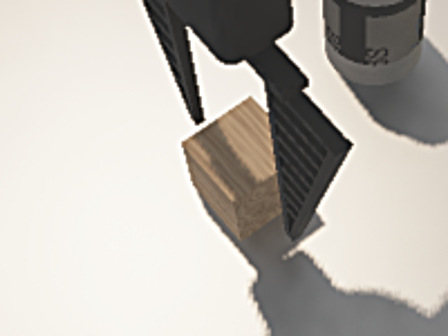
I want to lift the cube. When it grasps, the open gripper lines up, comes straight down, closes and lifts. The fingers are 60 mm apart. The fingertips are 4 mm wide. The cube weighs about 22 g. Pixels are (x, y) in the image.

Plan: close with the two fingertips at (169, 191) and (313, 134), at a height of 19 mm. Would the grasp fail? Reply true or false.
false
